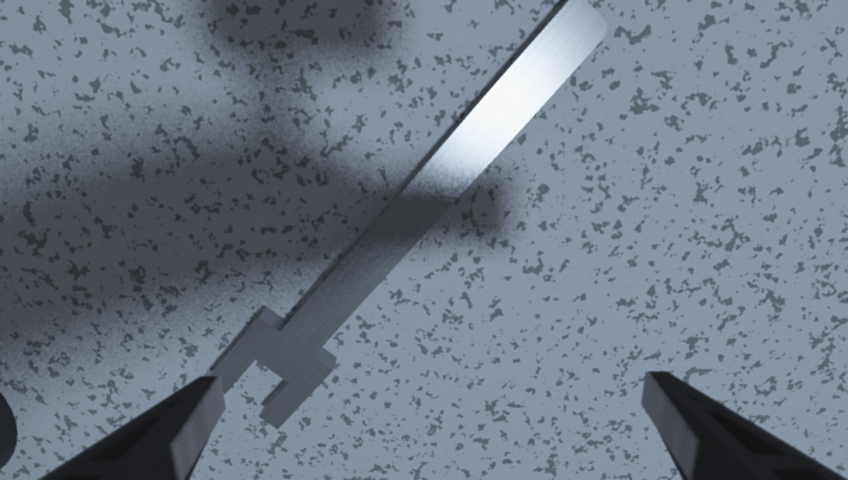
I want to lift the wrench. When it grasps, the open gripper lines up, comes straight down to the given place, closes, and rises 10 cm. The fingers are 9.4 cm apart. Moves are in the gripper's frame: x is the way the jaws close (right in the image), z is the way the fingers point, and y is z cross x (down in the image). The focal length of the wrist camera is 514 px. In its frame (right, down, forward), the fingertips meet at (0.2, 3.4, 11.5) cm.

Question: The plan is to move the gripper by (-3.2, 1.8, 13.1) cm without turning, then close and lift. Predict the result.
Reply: The fingers miss it, and close on air.

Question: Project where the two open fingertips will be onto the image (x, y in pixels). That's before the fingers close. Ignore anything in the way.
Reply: (265, 261) and (461, 258)

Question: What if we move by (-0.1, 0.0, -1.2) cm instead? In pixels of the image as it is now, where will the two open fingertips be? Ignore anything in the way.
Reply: (196, 426) and (662, 421)

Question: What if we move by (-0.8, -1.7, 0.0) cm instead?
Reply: (175, 325) and (614, 320)
